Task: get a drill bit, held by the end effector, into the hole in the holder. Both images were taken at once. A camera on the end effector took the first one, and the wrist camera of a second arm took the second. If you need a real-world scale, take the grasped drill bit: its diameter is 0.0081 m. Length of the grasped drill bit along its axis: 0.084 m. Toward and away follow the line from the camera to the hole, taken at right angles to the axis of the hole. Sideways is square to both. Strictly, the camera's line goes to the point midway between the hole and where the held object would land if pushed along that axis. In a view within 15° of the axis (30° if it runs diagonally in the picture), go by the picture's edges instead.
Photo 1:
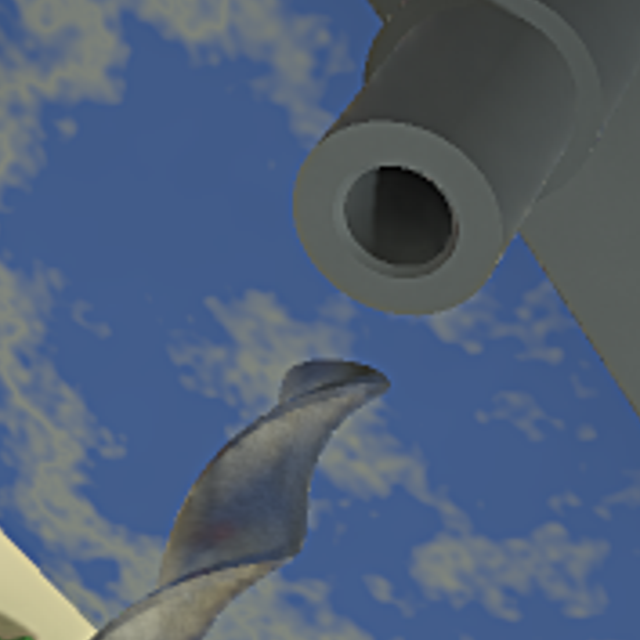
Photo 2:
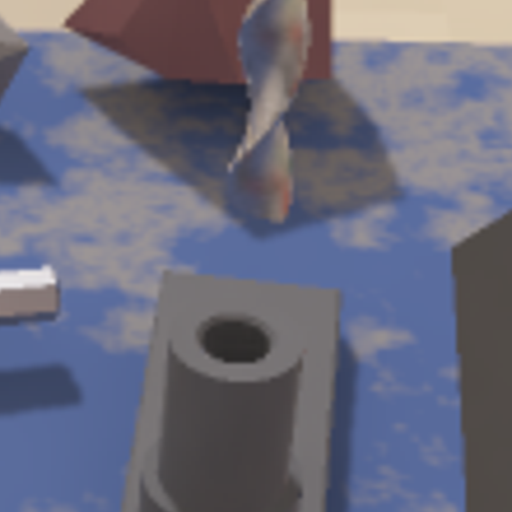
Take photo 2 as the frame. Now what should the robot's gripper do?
Move the drill bit 1 mm left and 4 mm to the near side. Then guide it straight in.
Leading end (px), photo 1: [336, 381]
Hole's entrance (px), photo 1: [394, 221]
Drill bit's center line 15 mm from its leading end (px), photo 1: [255, 505]
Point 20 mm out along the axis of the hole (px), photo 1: [299, 358]
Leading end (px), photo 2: [256, 207]
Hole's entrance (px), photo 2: [236, 338]
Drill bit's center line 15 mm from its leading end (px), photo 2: [267, 101]
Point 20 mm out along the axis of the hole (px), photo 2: [250, 204]
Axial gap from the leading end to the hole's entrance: 17 mm
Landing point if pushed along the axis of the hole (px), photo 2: [244, 320]
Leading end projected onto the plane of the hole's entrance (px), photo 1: [413, 263]
